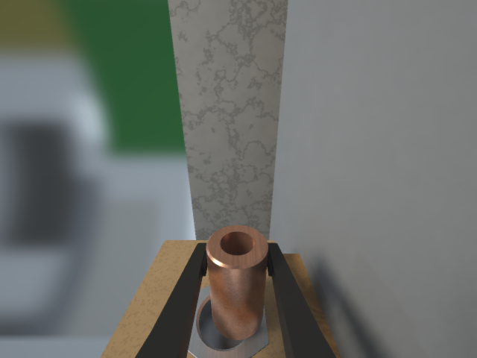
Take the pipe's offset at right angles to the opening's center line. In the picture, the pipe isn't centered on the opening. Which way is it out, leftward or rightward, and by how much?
Rightward, 9.3 mm

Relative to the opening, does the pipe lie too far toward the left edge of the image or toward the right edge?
It lies too far toward the right edge.

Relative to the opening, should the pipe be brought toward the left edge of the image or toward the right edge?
It should be brought toward the left edge.

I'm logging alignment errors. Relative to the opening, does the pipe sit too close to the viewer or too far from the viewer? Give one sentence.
It sits too far from the viewer.

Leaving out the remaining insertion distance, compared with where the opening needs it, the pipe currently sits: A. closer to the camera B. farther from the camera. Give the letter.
B
